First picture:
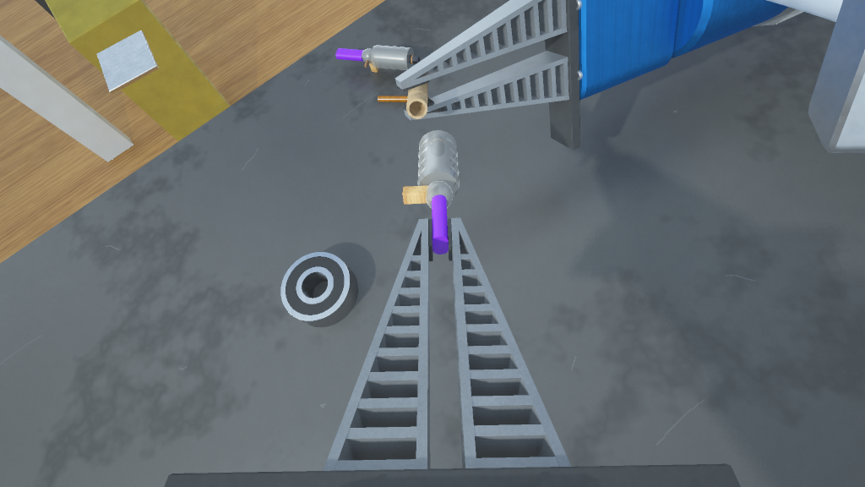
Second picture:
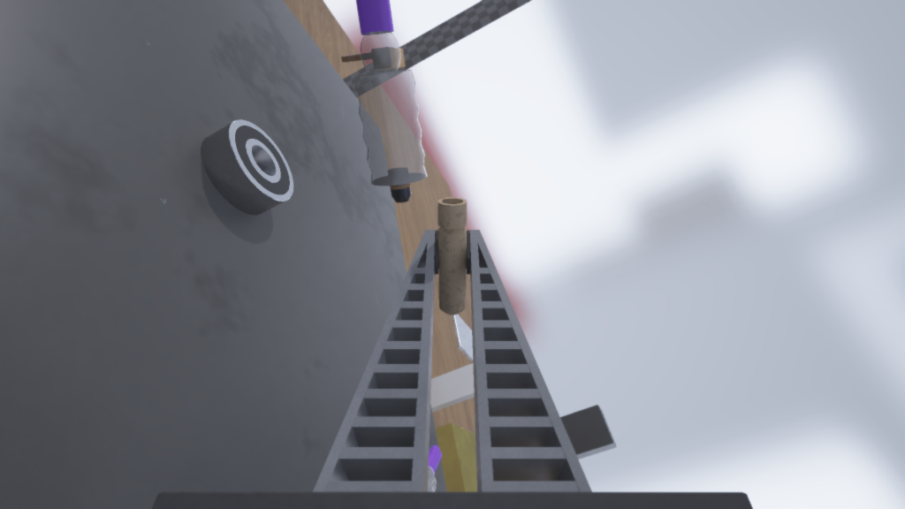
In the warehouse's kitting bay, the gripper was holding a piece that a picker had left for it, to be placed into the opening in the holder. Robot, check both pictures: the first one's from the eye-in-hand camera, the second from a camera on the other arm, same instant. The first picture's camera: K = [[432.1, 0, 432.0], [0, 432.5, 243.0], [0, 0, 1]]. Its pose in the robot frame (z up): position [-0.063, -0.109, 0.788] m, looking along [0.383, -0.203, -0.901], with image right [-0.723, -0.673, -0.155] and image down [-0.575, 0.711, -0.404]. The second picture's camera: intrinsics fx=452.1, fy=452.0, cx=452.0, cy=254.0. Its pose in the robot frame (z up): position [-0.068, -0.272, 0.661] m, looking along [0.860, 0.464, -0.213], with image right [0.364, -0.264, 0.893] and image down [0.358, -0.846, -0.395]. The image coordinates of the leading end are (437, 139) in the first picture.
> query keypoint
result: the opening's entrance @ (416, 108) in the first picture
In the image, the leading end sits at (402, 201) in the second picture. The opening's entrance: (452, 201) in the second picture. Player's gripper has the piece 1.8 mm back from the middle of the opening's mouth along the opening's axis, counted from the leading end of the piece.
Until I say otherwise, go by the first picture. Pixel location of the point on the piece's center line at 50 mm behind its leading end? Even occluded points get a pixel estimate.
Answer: (439, 207)

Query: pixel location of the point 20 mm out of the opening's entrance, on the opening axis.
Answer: (415, 127)

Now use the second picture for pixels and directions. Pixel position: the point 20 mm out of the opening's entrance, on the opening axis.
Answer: (452, 139)

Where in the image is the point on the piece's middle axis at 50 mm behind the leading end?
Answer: (376, 24)

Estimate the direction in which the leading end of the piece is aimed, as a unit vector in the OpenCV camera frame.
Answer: [0.10, 0.93, 0.36]

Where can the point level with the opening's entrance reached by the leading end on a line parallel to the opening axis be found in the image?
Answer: (402, 206)

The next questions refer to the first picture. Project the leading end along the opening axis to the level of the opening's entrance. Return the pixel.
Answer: (437, 137)

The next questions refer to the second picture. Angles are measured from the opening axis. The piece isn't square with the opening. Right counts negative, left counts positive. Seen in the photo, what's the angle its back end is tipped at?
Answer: 6°

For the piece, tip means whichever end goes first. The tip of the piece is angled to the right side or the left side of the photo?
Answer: It is angled to the right side.

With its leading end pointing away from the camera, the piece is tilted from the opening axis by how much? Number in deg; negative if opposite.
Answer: -1

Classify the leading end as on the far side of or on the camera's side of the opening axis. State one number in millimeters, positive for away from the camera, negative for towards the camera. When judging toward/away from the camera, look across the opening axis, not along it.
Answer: -5.3

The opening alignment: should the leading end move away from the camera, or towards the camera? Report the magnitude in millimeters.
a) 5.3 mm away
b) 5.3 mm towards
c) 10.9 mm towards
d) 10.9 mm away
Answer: a

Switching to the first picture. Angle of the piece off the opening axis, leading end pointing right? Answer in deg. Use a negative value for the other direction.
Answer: -1
